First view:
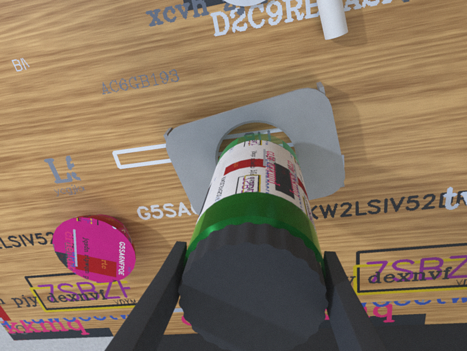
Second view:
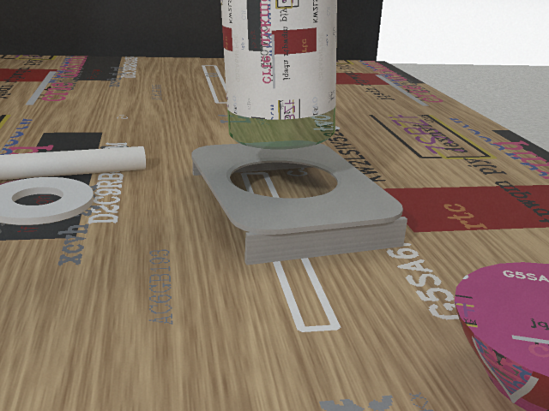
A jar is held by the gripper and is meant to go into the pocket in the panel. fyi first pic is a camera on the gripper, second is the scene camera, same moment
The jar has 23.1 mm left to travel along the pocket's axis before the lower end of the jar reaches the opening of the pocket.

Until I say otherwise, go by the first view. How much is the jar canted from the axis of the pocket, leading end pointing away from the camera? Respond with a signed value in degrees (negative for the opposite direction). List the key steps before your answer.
Leading end at (258, 172)
50 mm back along its center line: (256, 209)
If it were straight, that would be at (256, 215)
The difference has a component of 5.5 px nearer to the camera
At about 1.51 px/mm, that's 5.5 / 1.51 = 3.6 mm
Its rear end leans asin(3.6 / 50) = 4° that way, so its leading end points further from the camera
=> 4
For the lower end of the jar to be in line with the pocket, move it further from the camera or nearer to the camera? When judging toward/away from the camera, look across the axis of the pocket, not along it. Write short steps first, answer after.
The first view: leading end at (258, 172), pocket at (256, 160)
The second view: leading end at (282, 134), pocket at (284, 176)
Let g be the gap along the axis, d the offset away from the first view's camera, and s the offset to the right in the first view
s ≈ 1.6 mm
In the first view it looks 8.0 mm out along the axis: 0.44 g + 0.9 d - 0.01 s = 8.0
In the second view it looks 22.1 mm out along the axis: 0.94 g + 0.01 d + 0.35 s = 22.1
Solving: g = 22.9 mm, d = -2.3 mm
=> Further
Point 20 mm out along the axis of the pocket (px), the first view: (255, 173)
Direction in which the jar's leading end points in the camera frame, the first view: [0.09, -0.41, 0.91]
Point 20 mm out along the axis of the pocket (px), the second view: (286, 140)
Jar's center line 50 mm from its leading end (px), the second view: (279, 37)
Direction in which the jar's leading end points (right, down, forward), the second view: [0.03, 0.92, 0.39]
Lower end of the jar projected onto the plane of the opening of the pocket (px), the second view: (279, 174)
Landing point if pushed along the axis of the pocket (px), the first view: (258, 157)
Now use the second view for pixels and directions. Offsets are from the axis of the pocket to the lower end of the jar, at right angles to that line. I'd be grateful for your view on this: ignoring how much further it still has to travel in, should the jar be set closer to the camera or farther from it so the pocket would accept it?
closer
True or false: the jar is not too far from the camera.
False
